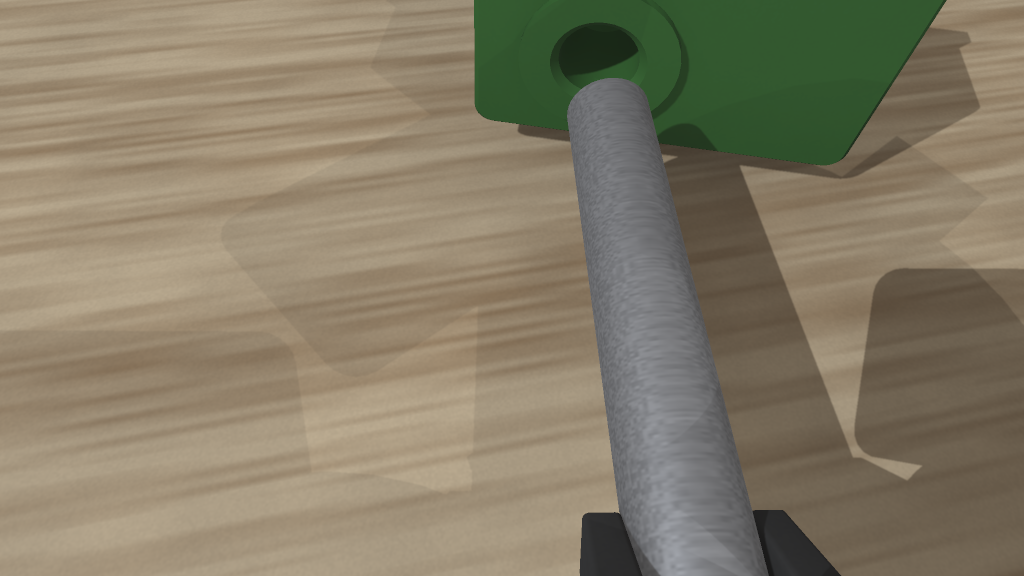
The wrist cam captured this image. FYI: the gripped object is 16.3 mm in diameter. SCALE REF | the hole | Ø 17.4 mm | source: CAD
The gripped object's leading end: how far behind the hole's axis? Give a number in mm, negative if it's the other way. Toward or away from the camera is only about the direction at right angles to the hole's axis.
-0.4

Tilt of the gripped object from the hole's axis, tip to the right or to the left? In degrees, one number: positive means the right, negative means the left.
-11

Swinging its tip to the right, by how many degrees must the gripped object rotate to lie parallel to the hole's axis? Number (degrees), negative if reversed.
11

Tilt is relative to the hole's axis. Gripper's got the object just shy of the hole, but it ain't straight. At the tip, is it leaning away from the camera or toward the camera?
Away

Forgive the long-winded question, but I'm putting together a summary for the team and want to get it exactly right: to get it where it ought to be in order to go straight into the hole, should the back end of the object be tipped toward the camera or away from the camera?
Away
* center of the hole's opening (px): (598, 65)
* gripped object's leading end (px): (607, 112)
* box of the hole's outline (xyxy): [557, 29, 639, 97]
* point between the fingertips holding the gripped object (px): (682, 543)
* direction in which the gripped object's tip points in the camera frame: [-0.03, -0.79, 0.61]
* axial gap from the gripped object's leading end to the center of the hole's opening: 15.0 mm
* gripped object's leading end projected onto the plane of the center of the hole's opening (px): (612, 64)
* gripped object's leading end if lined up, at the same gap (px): (592, 112)
